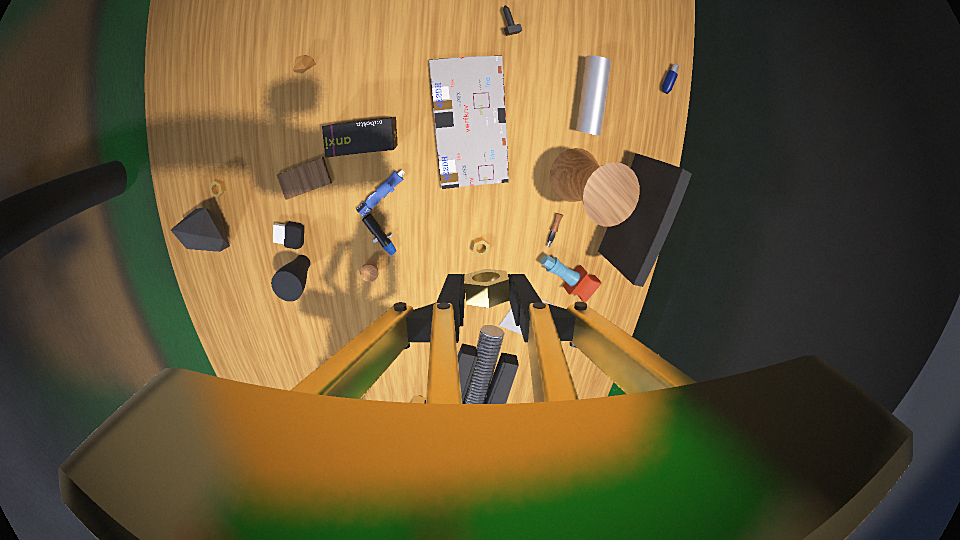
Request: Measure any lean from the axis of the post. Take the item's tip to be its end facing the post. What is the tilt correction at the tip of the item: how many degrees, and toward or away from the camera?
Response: 4° toward the camera
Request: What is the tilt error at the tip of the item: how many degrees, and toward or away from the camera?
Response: 4° away from the camera
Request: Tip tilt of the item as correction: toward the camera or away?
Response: As correction, the tip should be tilted 4° toward the camera.
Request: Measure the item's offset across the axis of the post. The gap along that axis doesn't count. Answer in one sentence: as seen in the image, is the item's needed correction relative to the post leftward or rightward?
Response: Its needed correction is rightward.
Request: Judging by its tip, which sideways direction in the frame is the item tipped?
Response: Right
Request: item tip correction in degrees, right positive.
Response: -17
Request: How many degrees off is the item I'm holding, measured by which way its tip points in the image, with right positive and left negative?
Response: 17°
